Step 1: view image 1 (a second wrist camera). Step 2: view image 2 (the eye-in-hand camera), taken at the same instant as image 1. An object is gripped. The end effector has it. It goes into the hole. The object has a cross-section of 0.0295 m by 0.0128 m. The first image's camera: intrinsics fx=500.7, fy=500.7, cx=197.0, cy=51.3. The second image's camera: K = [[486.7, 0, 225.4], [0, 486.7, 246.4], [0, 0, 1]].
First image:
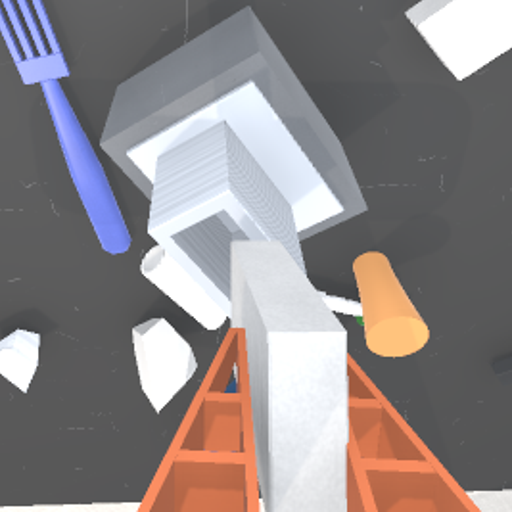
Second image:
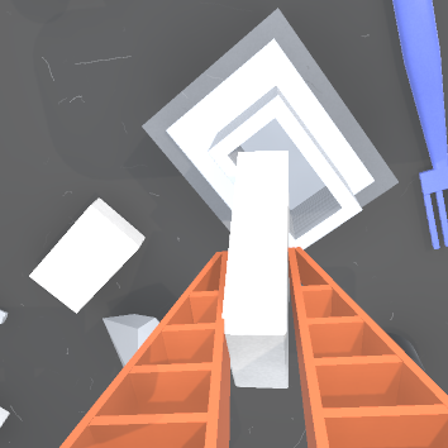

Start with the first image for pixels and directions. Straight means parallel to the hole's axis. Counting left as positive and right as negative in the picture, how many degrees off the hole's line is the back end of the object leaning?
-6.2°
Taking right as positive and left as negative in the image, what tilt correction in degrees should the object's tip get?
6.2°
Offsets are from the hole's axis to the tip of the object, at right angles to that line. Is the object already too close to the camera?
No
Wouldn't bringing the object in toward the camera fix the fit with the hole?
Yes
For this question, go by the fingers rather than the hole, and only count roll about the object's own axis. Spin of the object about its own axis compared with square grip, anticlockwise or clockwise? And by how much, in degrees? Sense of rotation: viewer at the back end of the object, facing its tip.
Anticlockwise, 1.0°
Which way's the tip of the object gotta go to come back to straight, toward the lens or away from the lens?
Toward
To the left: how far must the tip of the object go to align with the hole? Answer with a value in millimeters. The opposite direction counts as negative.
6
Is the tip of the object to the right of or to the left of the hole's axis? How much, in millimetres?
Right, 6 mm
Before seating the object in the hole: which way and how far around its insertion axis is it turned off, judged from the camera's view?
clockwise 34.8°
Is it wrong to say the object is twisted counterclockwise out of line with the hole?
Yes
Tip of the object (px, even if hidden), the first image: (255, 298)
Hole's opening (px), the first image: (230, 261)
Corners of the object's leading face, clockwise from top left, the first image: (232, 242), (277, 242), (278, 355), (233, 356)
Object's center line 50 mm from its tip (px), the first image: (306, 423)
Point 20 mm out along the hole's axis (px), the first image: (234, 328)
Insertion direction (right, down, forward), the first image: [0.01, -0.43, 0.90]
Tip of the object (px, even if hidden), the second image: (265, 189)
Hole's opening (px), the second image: (285, 181)
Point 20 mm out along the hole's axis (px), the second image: (288, 202)
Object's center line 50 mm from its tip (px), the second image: (258, 355)
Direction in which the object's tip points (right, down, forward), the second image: [0.08, -0.81, 0.59]
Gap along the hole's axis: 11 mm
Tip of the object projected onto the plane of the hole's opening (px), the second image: (265, 179)
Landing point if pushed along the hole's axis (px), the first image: (251, 264)
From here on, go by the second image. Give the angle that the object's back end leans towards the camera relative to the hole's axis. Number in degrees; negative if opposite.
-30.5
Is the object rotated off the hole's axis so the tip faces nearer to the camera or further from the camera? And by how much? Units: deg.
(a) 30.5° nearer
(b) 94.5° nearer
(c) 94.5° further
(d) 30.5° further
a
